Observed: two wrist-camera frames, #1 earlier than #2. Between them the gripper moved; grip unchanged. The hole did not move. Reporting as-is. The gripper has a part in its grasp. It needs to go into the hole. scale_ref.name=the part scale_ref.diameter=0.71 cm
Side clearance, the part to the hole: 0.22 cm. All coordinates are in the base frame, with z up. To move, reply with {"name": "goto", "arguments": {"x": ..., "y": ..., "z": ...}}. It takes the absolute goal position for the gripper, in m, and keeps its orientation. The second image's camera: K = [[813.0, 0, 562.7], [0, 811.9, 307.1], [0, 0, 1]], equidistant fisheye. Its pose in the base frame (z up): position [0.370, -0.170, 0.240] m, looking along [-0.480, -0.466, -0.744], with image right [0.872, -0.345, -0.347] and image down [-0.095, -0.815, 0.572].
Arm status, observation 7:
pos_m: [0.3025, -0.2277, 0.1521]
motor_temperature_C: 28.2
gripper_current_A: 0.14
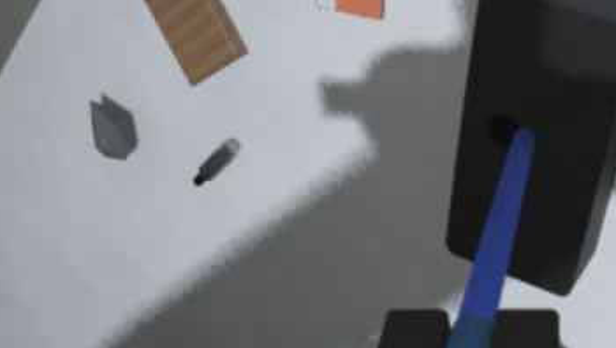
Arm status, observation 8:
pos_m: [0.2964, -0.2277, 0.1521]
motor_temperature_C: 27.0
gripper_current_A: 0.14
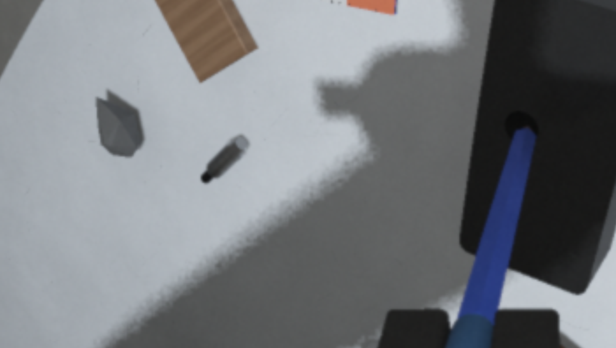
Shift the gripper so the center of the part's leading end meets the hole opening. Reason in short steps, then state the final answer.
Now at [0.2964, -0.2277, 0.1521]
Move by [-0.0031, -0.0002, -0.0012]
x: 0.2964 - 0.0031 = 0.2933
y: -0.2277 - 0.0002 = -0.2279
z: 0.1521 - 0.0012 = 0.1509
Answer: {"name": "goto", "arguments": {"x": 0.2933, "y": -0.2279, "z": 0.1509}}
